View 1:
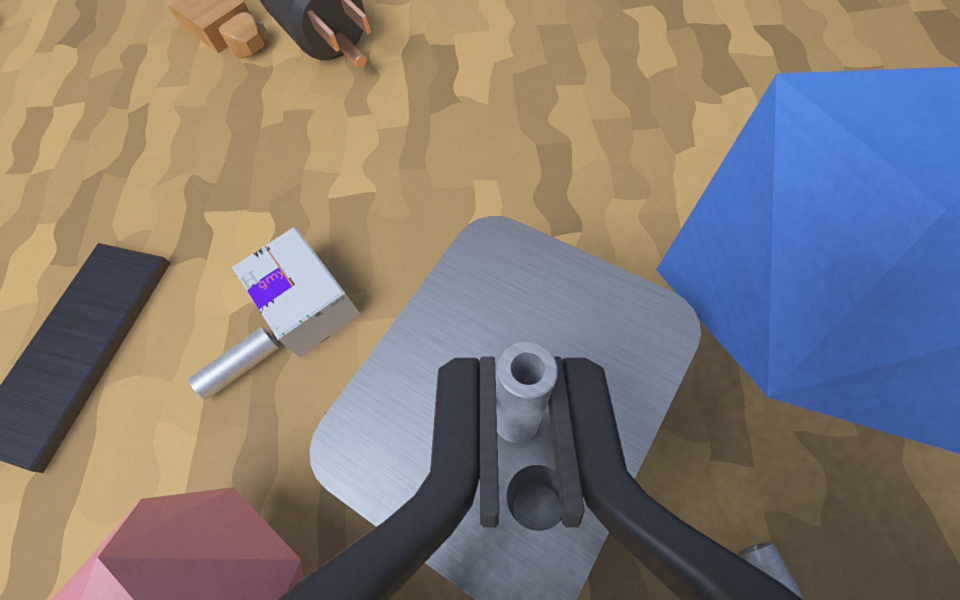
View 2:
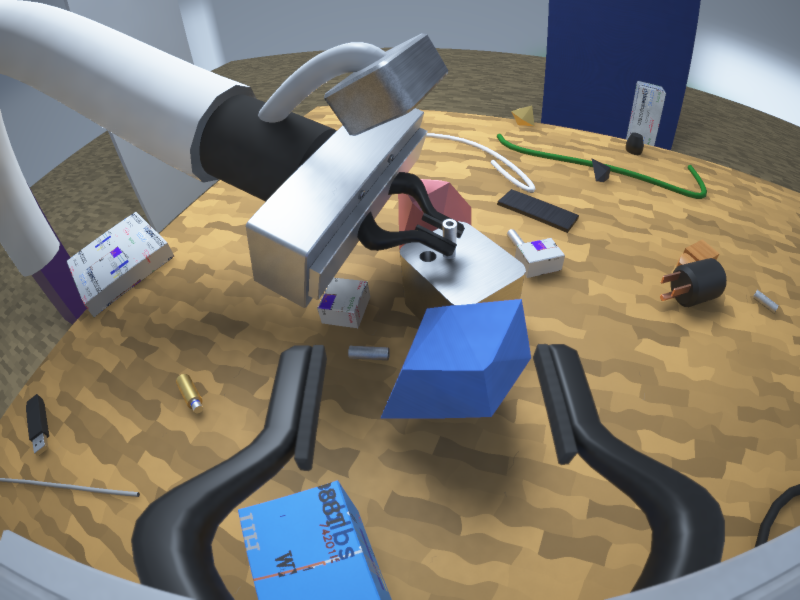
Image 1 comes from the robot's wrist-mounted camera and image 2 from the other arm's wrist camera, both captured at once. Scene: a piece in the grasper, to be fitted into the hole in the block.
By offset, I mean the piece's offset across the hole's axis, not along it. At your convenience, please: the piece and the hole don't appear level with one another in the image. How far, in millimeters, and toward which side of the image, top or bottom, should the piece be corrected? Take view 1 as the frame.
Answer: Toward the bottom, 12 mm
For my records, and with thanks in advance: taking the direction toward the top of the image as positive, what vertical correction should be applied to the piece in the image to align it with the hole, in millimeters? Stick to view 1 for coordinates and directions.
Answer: -12 mm
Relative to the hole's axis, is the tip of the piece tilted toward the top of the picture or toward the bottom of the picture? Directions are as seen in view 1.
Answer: Down
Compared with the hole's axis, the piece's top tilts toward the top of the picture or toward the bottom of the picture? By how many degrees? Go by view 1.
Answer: 3° up
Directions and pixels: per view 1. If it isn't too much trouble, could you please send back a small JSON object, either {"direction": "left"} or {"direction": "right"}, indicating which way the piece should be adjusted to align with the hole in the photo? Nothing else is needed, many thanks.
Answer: {"direction": "right"}
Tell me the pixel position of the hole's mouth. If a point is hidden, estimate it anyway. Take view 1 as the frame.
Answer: (537, 497)
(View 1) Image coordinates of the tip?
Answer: (516, 419)
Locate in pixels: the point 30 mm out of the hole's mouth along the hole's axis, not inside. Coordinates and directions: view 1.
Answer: (537, 470)
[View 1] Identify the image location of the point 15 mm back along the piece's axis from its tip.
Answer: (523, 389)
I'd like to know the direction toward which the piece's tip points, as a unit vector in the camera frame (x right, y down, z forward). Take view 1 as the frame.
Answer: [0.00, 0.49, 0.87]
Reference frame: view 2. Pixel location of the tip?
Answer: (449, 253)
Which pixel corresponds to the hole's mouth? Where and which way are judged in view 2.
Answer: (427, 256)
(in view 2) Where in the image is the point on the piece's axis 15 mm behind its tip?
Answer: (449, 234)
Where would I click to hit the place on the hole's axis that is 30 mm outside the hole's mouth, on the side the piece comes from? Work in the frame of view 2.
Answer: (426, 212)
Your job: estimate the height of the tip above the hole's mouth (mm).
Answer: 3
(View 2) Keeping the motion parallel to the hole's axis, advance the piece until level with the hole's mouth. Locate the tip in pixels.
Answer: (449, 257)
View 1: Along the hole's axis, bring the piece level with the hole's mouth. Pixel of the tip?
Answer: (517, 423)
